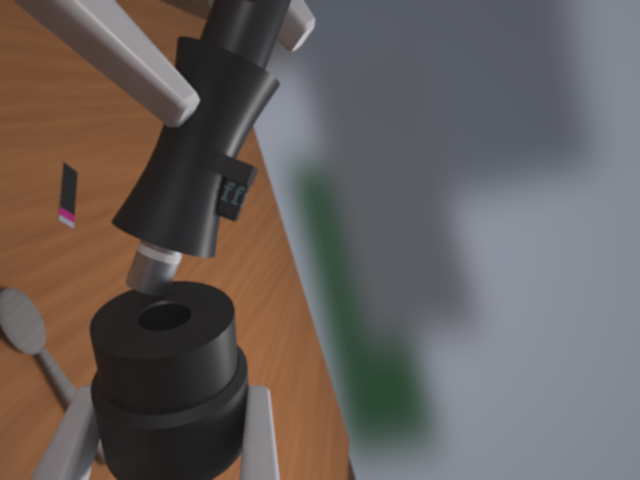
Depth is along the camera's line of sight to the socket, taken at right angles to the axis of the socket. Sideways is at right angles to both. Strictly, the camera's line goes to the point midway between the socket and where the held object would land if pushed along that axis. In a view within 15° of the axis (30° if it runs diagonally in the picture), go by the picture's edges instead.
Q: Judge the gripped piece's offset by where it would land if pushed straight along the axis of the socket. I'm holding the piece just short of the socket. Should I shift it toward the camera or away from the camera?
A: I should shift it toward the camera.
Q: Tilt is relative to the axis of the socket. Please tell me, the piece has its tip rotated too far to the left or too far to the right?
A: Too far to the left.
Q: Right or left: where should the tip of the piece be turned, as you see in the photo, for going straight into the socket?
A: right
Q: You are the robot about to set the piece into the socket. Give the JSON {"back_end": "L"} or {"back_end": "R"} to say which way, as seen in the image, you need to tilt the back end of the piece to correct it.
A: {"back_end": "L"}
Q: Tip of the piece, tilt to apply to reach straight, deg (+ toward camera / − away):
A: -12°
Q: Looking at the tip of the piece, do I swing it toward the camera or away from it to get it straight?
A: Away
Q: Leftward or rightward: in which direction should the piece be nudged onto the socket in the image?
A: Rightward
